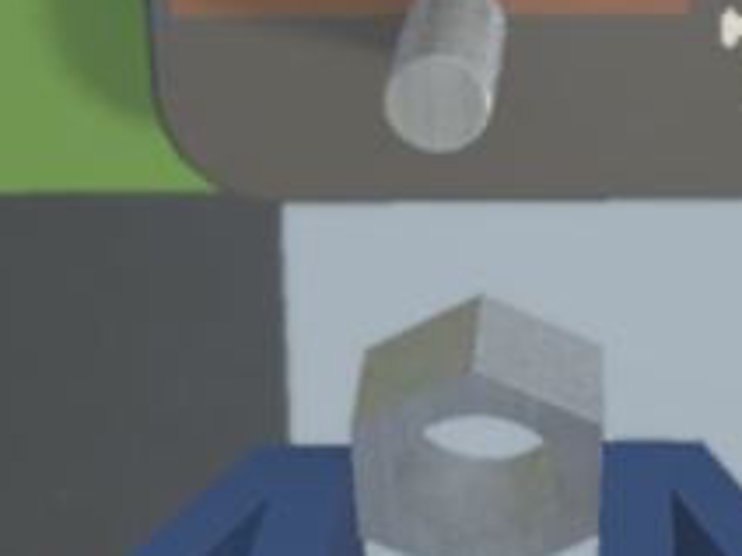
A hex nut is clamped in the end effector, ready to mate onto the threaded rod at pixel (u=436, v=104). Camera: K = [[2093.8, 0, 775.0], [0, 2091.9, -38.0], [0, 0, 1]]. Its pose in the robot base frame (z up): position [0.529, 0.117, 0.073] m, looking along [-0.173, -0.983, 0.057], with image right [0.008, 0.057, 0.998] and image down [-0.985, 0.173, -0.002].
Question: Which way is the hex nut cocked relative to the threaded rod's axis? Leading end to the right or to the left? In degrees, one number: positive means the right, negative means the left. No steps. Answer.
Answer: -2
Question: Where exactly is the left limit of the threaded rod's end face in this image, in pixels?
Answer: [383, 94]
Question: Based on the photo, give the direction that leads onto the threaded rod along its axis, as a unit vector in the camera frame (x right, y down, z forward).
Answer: [-0.05, -0.33, 0.94]
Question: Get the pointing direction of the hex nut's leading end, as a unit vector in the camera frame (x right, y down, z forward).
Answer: [-0.05, -0.47, 0.88]
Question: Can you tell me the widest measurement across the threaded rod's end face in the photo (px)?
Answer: 108 px
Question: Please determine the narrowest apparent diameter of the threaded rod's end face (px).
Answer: 96 px
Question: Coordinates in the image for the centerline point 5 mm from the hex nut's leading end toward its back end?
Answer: [478, 480]
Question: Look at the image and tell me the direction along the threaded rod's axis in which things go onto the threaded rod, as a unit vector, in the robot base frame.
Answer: [0.16, -0.99, 0.00]
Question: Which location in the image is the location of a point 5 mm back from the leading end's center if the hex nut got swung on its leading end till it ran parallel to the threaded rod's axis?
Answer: [478, 463]
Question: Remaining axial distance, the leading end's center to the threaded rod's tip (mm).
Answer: 30.0 mm
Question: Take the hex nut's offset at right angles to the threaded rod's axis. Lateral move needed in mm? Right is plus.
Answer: -5.0 mm
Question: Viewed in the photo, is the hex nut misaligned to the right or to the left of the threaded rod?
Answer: Right
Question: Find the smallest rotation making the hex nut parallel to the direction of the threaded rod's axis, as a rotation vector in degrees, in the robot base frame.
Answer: [0, 0, -9]
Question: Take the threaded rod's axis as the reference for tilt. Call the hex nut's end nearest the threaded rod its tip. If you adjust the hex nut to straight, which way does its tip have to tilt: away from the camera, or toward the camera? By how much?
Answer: Away from the camera, 9 degrees
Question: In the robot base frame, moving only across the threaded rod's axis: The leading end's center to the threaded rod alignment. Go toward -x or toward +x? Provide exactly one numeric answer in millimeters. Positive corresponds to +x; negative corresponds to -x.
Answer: 0.3
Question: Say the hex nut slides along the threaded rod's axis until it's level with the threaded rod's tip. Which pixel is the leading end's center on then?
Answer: [529, 110]
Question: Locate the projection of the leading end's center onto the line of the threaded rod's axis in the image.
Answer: [365, 390]
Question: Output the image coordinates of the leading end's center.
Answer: [488, 396]
